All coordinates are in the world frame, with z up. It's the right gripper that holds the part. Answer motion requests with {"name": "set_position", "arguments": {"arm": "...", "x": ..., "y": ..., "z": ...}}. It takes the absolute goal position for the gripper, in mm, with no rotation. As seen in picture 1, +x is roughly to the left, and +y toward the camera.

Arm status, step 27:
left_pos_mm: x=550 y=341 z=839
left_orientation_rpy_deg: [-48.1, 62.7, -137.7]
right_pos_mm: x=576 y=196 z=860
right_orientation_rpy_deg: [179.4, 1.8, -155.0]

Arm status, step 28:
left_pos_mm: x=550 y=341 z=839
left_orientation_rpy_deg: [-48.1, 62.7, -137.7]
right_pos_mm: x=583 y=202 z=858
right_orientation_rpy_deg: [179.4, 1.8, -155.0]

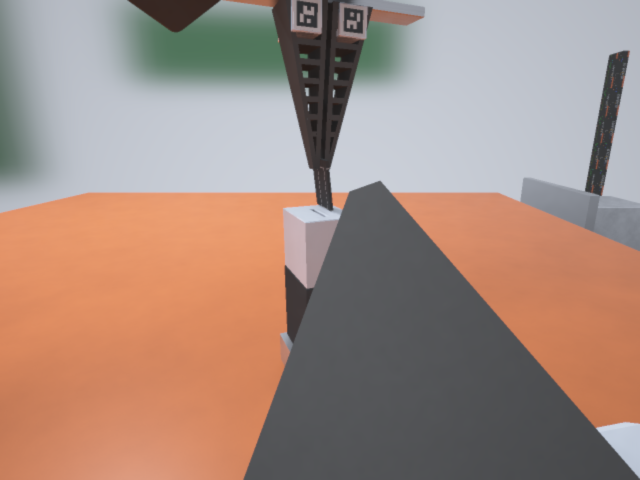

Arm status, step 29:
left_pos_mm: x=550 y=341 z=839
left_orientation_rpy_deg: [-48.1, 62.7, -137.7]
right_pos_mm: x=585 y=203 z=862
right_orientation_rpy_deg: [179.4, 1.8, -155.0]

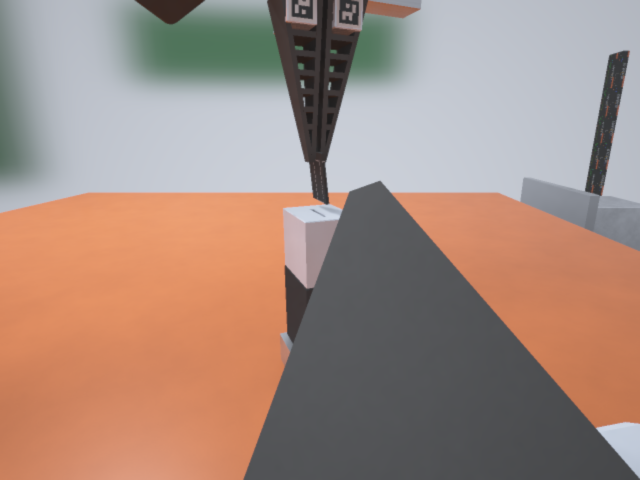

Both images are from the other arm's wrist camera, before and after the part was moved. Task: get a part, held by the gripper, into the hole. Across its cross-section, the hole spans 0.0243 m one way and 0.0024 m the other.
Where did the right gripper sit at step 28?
x=583 y=202 z=858
